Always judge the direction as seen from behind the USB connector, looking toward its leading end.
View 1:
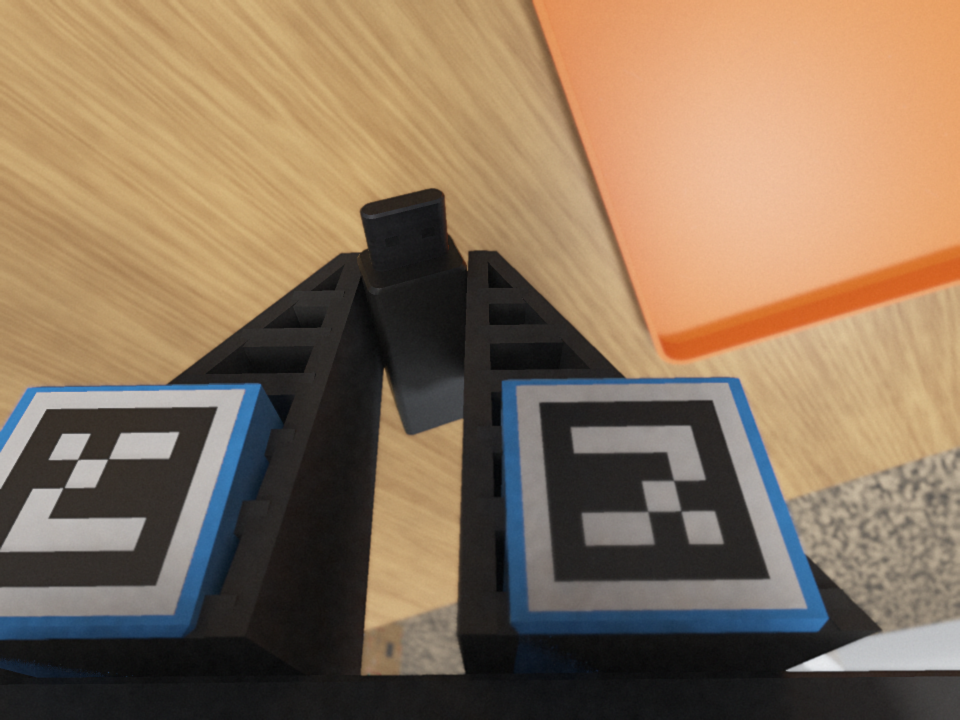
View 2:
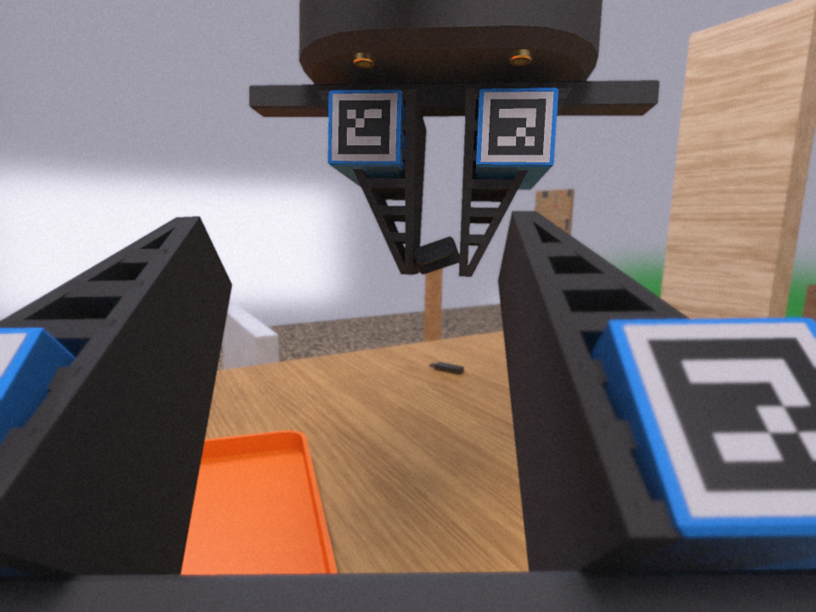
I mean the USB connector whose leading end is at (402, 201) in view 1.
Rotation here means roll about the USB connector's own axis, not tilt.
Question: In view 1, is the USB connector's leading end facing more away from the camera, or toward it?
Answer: toward

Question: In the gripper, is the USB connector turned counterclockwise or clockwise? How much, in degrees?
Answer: clockwise, 20.9°

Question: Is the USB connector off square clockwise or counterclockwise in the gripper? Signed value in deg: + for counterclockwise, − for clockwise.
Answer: -20.9
